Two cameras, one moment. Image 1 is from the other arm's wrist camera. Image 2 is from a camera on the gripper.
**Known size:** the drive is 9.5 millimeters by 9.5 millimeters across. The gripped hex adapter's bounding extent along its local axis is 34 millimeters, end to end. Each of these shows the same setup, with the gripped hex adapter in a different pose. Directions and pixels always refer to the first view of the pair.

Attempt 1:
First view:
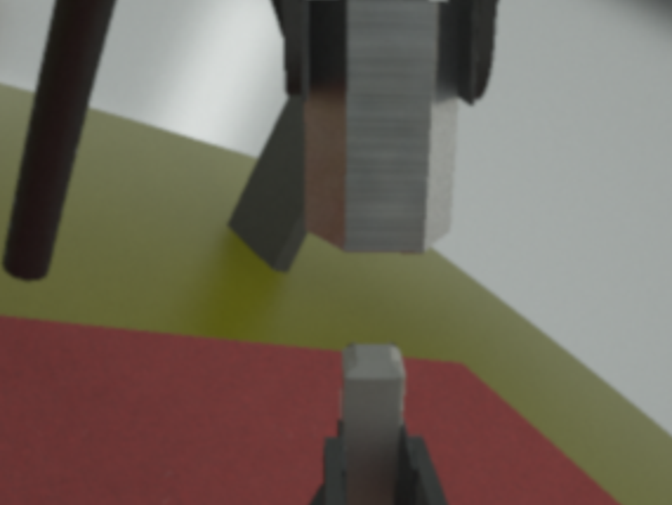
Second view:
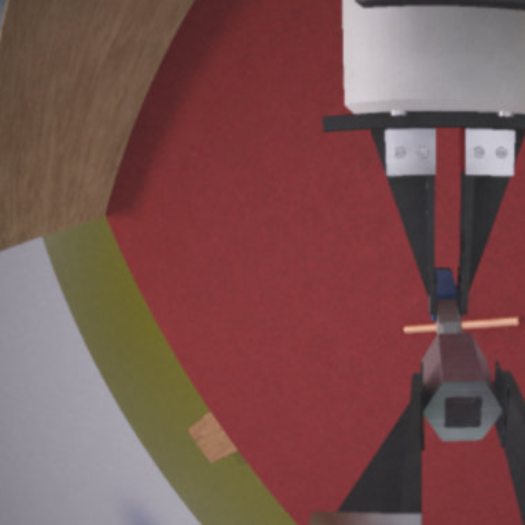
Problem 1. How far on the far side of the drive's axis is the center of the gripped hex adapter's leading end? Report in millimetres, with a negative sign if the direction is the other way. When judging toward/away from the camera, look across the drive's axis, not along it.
0
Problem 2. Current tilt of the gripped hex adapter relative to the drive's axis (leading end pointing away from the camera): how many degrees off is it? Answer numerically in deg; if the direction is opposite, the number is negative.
0
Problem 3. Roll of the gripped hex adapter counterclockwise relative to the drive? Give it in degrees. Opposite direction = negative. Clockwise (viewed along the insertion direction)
0
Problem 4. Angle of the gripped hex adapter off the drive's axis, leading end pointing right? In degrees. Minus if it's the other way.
0
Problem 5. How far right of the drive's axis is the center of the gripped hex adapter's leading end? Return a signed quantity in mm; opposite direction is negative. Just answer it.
0
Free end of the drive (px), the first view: (373, 352)
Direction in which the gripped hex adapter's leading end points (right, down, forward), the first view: [0.00, 0.90, 0.44]

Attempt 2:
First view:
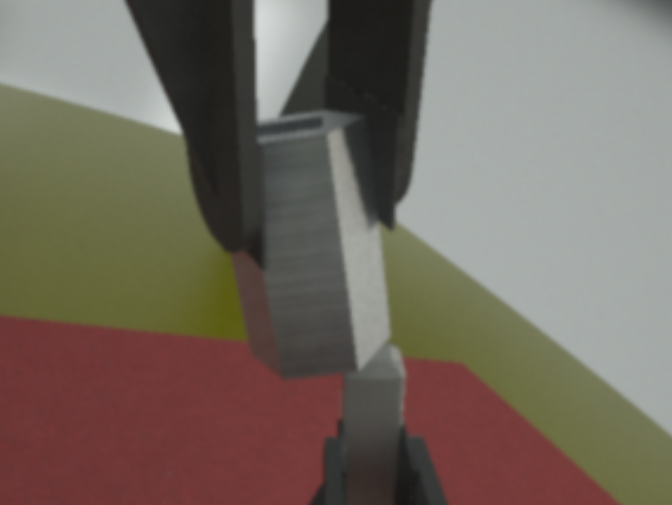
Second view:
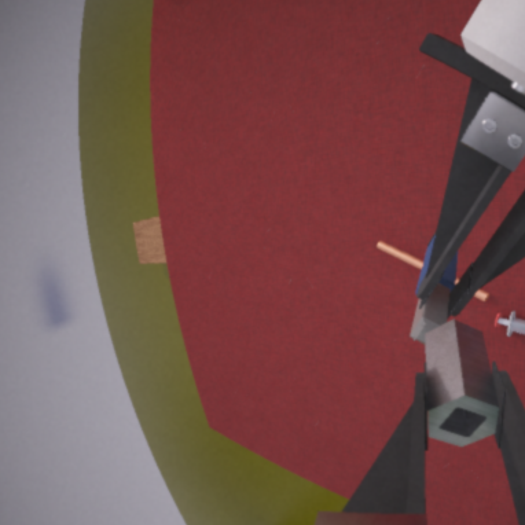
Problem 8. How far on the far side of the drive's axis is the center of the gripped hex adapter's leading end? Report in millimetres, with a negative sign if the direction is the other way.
-4
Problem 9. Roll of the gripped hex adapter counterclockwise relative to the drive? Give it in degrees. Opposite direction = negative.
0
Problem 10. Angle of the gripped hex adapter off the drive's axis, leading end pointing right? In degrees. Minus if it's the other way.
8
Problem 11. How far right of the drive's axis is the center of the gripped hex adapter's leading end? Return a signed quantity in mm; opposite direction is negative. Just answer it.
-8
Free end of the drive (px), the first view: (373, 352)
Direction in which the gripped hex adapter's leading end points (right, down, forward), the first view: [0.14, 0.89, 0.43]

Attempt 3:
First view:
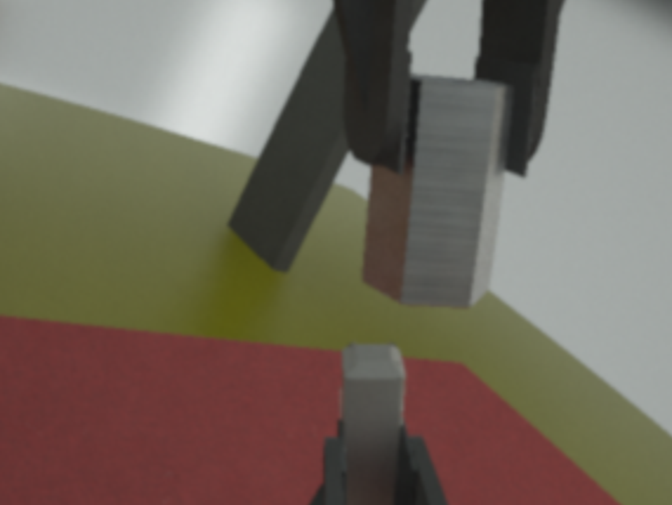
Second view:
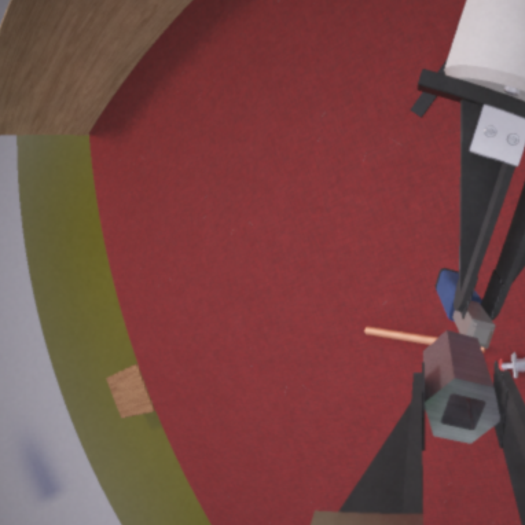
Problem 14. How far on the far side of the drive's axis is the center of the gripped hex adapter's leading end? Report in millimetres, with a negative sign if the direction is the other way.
9
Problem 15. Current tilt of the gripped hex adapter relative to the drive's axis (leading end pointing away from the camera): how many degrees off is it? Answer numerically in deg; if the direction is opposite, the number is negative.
-3
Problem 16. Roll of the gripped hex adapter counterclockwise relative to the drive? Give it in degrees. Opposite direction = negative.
0
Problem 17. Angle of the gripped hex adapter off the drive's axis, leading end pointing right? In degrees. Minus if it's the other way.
-3
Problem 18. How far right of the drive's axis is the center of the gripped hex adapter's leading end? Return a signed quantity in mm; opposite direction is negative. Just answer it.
8
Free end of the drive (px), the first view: (373, 352)
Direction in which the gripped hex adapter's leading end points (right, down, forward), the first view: [-0.05, 0.92, 0.39]

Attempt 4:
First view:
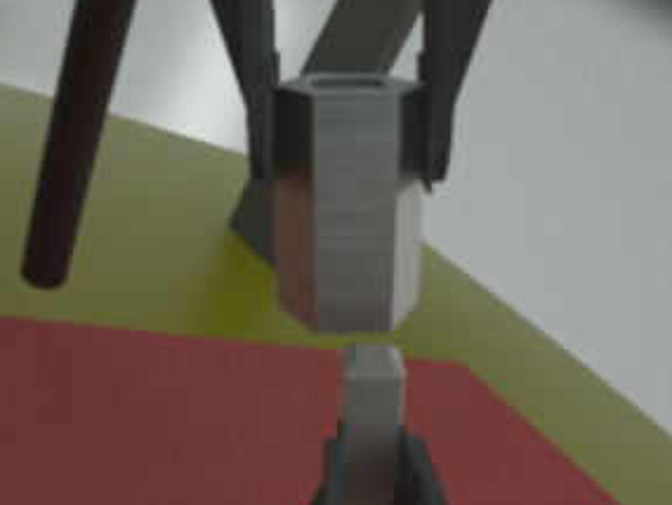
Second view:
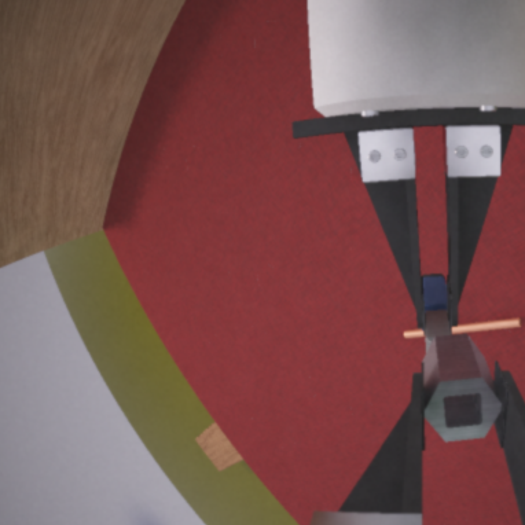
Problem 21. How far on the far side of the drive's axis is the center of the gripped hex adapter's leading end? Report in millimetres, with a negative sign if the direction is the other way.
0
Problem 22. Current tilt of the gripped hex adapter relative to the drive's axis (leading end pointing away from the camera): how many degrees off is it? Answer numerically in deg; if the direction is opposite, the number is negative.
2
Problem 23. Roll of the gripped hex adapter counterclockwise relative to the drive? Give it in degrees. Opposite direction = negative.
3
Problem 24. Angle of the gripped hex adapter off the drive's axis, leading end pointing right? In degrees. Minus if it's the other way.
1
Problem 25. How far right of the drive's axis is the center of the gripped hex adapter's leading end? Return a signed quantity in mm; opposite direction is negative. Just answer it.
-4
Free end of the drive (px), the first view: (373, 352)
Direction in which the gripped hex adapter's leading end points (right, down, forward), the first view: [0.01, 0.88, 0.47]

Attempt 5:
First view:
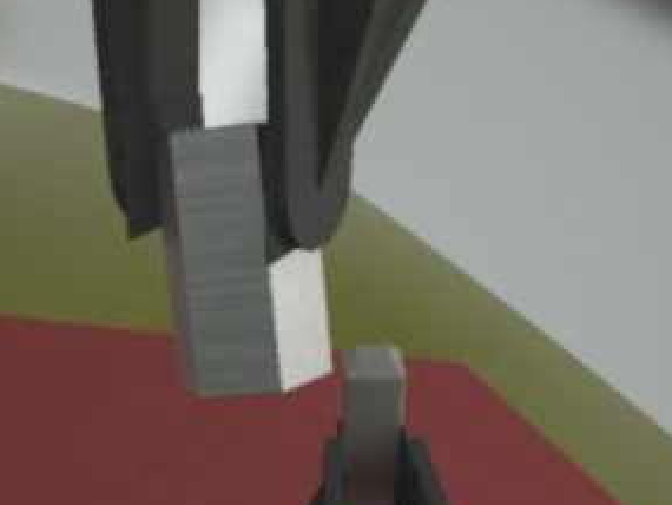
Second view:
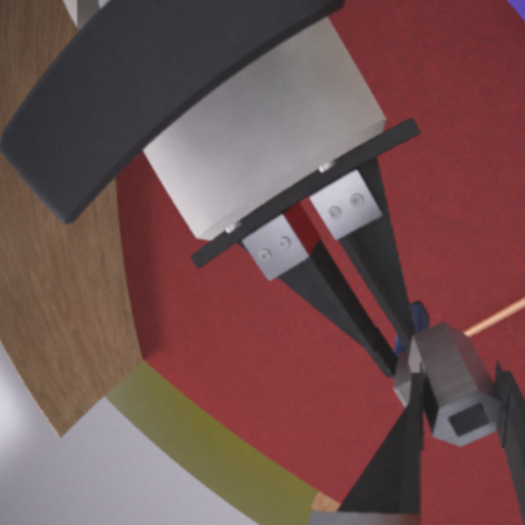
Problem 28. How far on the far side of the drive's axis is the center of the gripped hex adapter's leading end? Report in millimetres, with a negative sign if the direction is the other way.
-14
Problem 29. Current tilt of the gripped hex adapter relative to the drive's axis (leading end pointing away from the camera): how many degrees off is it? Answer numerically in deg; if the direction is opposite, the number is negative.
-17
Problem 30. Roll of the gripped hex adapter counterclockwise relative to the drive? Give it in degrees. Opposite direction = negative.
-5
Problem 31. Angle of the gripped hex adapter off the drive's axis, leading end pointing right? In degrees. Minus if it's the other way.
6
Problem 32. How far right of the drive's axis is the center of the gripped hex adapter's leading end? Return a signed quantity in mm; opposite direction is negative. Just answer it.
-18
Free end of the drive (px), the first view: (373, 352)
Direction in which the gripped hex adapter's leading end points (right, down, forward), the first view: [0.10, 0.98, 0.16]

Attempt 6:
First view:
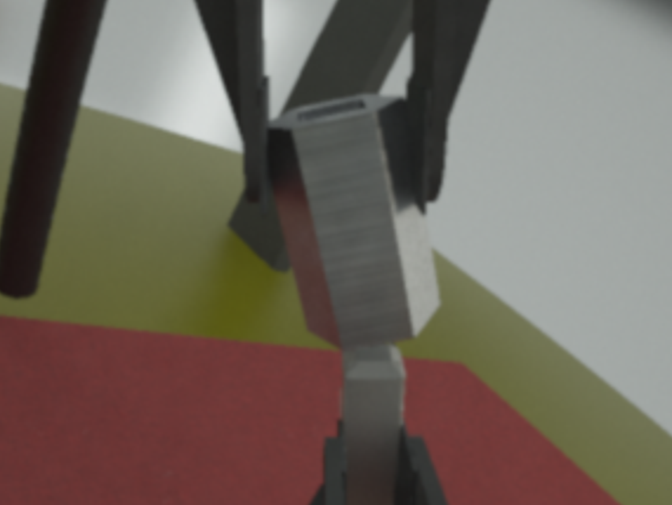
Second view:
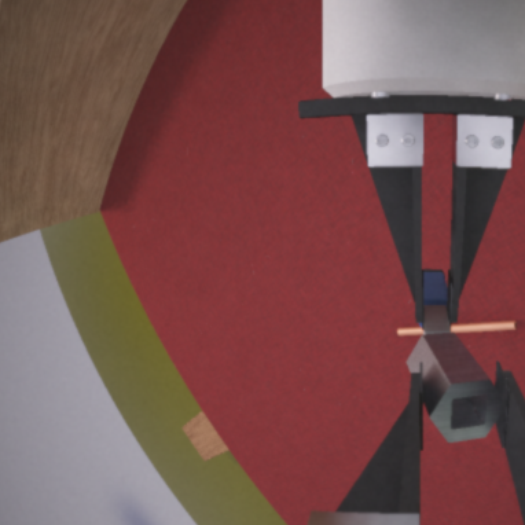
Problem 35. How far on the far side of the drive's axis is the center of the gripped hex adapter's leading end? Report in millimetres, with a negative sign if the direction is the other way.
2
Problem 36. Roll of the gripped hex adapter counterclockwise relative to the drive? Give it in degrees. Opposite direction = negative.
0
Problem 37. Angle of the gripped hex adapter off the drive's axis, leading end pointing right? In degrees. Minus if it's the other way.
12
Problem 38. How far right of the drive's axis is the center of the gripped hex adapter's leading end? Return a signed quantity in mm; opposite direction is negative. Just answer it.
0
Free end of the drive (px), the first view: (373, 352)
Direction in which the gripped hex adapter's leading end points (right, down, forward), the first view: [0.21, 0.88, 0.42]
